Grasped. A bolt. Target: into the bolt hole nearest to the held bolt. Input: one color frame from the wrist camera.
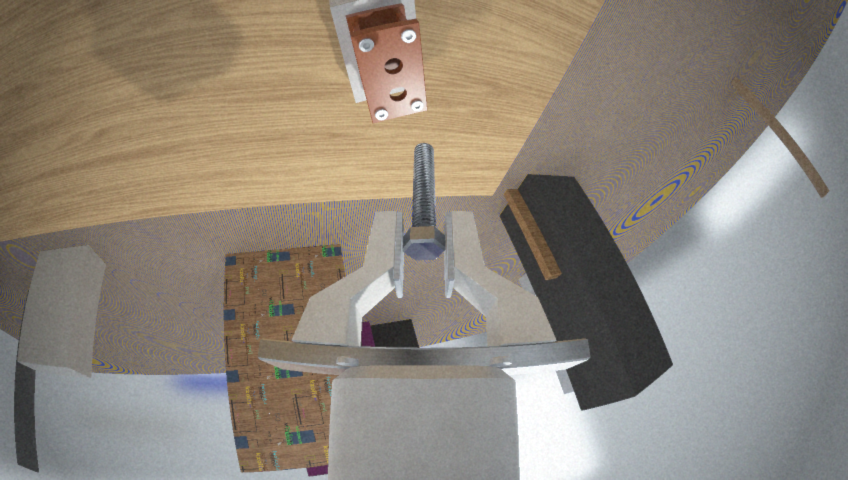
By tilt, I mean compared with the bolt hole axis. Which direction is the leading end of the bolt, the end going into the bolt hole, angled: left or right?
right
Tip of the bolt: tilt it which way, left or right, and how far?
14.7° to the left
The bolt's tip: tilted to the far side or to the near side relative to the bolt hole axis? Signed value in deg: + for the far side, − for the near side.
4.8
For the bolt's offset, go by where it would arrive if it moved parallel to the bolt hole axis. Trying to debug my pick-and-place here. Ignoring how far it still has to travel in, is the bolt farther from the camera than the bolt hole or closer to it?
Farther
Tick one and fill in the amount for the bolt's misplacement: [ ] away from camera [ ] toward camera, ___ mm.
Away from camera, 2.0 mm
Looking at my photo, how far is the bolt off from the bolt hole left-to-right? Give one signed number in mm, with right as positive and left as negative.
+1.0 mm
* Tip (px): [423, 149]
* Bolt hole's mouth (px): [398, 94]
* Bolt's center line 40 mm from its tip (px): [423, 233]
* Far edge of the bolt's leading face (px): [426, 156]
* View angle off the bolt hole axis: 33.4 degrees
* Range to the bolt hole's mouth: 15.8 cm
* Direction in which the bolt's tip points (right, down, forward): [0.00, -0.85, 0.53]
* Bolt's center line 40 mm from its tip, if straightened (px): [456, 230]
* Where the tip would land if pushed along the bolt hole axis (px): [401, 96]
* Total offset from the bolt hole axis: 2.2 mm
